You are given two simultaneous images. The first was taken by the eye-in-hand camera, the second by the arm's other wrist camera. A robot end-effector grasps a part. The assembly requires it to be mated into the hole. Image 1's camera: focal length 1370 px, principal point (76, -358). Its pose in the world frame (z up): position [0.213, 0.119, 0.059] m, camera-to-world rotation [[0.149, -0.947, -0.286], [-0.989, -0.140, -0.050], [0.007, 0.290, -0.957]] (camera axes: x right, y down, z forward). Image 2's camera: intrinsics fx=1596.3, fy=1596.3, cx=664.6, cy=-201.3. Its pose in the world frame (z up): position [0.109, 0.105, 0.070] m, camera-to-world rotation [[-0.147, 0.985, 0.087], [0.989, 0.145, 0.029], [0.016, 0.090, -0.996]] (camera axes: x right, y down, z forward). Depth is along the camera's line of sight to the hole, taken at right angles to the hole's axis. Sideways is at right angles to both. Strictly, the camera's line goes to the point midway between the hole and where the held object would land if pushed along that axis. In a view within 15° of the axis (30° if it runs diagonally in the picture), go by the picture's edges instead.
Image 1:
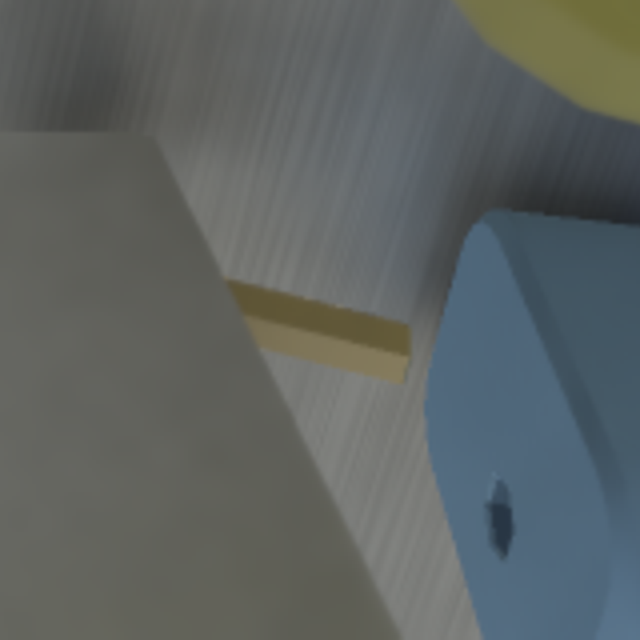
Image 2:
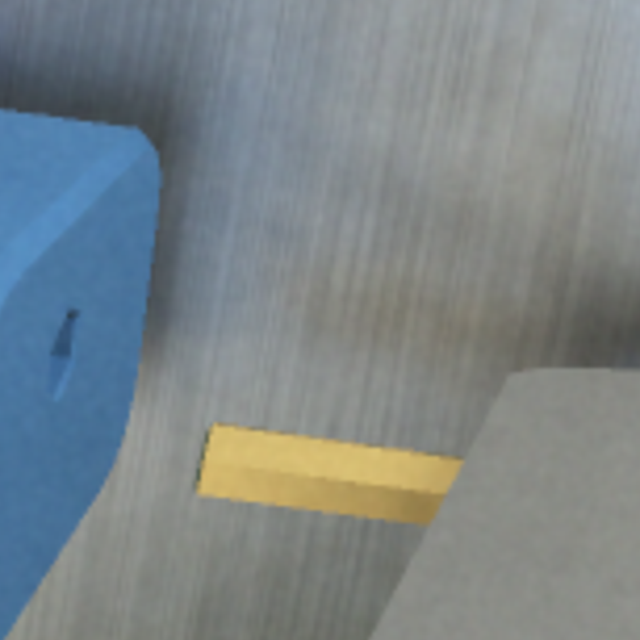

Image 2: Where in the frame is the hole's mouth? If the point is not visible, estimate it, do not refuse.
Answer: (64, 354)
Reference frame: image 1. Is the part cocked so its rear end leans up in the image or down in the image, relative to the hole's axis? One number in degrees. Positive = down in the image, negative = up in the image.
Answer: -7.1
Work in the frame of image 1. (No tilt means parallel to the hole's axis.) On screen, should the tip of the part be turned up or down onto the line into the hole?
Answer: up
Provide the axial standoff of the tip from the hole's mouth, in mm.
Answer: 6
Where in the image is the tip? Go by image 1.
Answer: (404, 353)
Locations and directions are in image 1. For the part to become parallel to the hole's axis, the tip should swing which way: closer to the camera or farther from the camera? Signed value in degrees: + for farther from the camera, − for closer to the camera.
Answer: +1.7
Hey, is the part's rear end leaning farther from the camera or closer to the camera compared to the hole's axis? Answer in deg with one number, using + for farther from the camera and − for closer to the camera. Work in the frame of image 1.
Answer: +1.7
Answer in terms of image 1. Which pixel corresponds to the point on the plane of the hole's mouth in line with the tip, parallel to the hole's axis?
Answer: (501, 364)
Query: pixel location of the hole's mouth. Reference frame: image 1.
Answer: (498, 516)
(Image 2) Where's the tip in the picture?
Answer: (201, 457)
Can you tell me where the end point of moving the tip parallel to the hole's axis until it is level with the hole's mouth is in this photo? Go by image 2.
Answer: (82, 441)
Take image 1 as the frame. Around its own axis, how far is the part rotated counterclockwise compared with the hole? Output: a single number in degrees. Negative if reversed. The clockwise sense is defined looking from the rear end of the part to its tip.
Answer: +5.9
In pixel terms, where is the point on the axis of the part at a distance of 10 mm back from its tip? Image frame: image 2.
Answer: (399, 484)
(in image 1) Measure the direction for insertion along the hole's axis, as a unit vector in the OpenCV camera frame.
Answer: [0.99, 0.14, 0.05]
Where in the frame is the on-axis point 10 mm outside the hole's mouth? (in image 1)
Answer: (332, 497)
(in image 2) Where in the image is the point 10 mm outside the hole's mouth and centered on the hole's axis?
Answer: (276, 383)
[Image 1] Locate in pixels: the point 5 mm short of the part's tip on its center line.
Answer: (323, 332)
